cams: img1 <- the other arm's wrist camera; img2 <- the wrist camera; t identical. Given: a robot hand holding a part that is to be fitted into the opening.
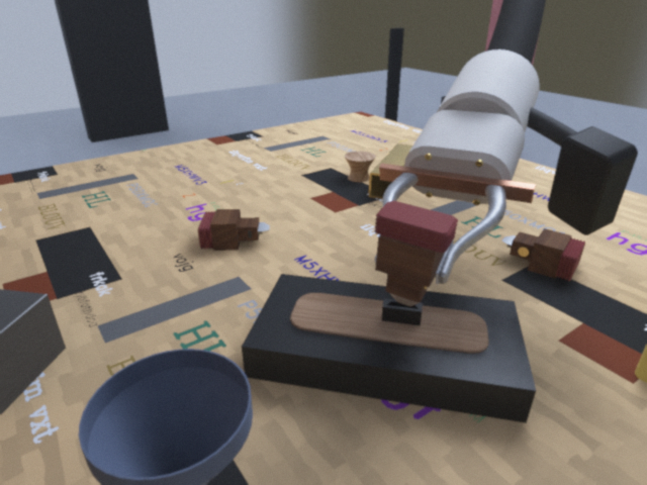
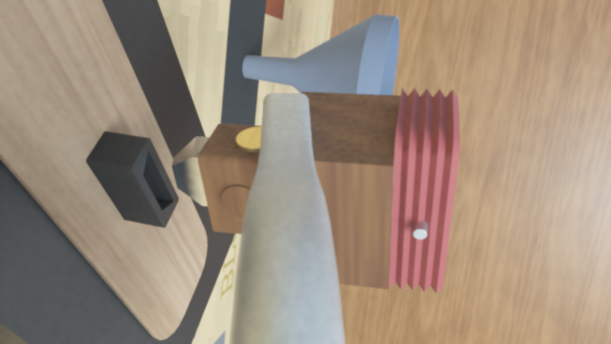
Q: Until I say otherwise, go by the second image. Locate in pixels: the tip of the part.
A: (176, 174)
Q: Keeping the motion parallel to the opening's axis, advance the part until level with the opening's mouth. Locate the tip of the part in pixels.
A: (161, 172)
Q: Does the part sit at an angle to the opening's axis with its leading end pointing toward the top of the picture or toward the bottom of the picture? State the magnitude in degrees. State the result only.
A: 5.1 degrees down
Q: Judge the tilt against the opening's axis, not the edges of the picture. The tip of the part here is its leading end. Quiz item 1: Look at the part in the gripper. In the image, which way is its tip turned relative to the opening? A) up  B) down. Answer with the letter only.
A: B
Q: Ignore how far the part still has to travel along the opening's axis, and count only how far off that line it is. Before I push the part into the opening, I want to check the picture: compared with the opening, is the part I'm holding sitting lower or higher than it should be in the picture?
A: higher
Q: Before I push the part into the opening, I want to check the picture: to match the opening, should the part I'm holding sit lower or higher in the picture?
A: lower
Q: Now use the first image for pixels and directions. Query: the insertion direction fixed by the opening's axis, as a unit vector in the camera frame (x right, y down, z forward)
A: [0.00, 0.88, 0.48]
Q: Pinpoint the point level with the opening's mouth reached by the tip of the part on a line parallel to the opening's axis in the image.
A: (403, 308)
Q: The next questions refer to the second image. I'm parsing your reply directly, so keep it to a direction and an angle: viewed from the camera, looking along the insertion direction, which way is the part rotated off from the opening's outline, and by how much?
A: clockwise 16.5°
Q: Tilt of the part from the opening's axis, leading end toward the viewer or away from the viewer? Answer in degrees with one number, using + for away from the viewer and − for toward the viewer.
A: -1.0
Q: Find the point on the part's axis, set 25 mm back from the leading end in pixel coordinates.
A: (279, 182)
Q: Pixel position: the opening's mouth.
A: (157, 185)
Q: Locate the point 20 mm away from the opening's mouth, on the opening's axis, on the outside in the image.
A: (237, 199)
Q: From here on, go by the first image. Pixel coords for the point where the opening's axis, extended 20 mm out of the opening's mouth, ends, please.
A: (405, 277)
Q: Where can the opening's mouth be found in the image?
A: (402, 304)
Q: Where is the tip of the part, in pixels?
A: (404, 303)
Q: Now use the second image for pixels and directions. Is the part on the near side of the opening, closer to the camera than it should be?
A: No
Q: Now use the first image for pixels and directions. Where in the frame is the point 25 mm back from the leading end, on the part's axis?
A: (409, 270)
